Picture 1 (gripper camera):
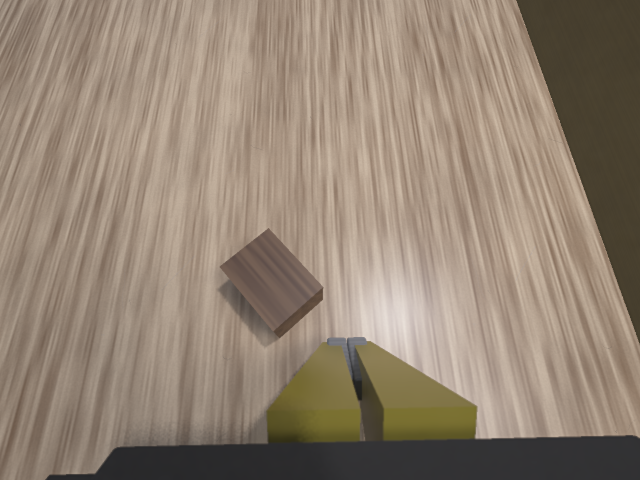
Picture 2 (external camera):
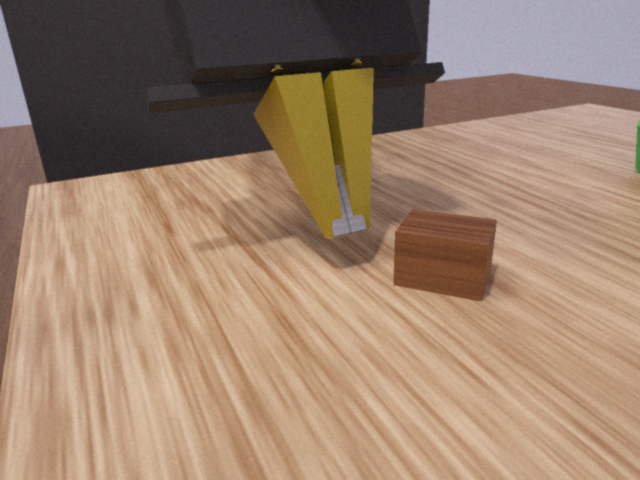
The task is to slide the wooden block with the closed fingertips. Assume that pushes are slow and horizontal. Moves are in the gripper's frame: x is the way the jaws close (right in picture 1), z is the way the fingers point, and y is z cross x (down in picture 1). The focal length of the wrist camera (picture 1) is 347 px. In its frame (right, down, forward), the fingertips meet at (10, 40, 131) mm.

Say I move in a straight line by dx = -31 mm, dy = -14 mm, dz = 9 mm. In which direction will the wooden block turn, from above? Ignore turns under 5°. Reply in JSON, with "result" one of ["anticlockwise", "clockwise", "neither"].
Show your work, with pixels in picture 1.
The push goes from (346, 346) to (266, 304).
In picture 1, it goes mostly left.
The center of mass is at (274, 284).
The push's line passes below the center of mass.
Pushing left, below the center of mass, turns it clockwise.
Answer: {"result": "clockwise"}

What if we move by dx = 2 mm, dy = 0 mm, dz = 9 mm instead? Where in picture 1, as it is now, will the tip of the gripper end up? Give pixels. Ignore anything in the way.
(348, 335)
